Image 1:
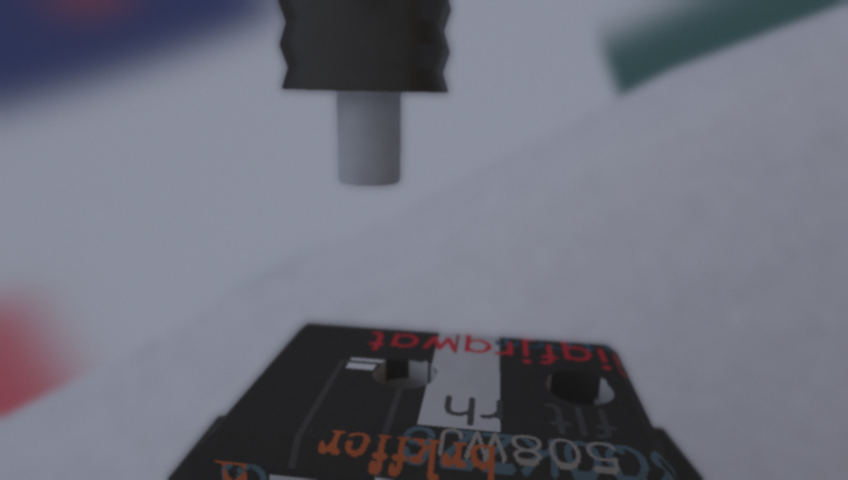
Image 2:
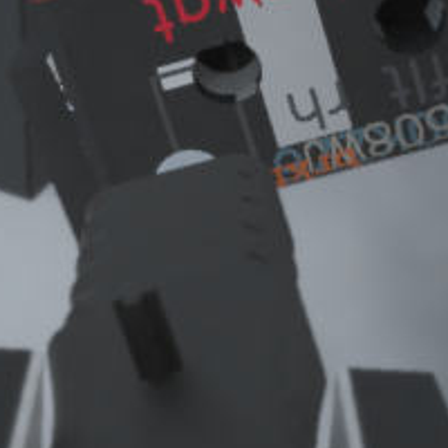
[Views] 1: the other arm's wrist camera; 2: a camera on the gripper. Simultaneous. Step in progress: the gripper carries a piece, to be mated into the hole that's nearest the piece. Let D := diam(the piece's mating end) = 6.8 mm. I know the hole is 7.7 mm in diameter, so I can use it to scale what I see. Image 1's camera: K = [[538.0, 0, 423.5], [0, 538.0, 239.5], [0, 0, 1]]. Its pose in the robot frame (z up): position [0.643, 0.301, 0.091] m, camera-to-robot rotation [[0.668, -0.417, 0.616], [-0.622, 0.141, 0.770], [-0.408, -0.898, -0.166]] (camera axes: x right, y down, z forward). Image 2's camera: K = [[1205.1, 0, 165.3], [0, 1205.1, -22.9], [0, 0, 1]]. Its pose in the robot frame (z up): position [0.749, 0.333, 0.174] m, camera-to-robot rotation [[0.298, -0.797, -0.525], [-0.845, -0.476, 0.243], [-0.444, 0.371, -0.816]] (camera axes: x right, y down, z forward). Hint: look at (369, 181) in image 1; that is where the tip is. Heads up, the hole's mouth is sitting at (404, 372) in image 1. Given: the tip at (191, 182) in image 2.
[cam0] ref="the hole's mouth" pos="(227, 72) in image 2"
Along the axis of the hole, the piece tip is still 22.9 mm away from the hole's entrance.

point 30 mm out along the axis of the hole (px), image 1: (407, 115)
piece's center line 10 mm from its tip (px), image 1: (368, 86)
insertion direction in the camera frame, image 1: [-0.02, 0.97, 0.26]
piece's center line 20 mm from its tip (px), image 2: (188, 303)
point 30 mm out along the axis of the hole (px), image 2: (232, 201)
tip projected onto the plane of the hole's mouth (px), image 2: (194, 87)
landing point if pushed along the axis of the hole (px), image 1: (370, 372)

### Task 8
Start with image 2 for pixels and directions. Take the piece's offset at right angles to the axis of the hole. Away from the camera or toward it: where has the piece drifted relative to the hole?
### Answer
Away from it
